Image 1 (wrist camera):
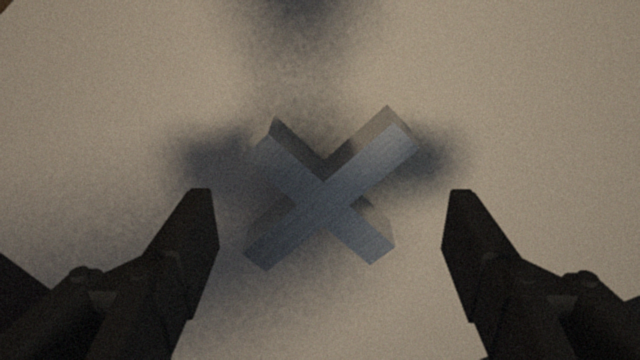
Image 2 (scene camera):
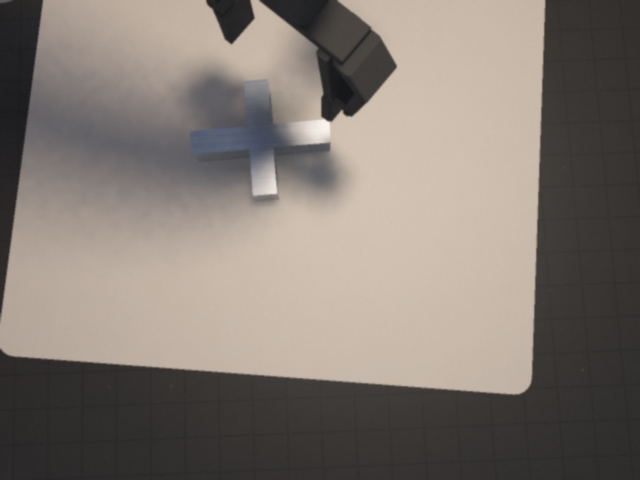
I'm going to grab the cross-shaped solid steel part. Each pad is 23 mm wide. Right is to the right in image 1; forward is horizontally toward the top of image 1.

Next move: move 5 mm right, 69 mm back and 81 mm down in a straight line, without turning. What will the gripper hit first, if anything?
The cross-shaped solid steel part
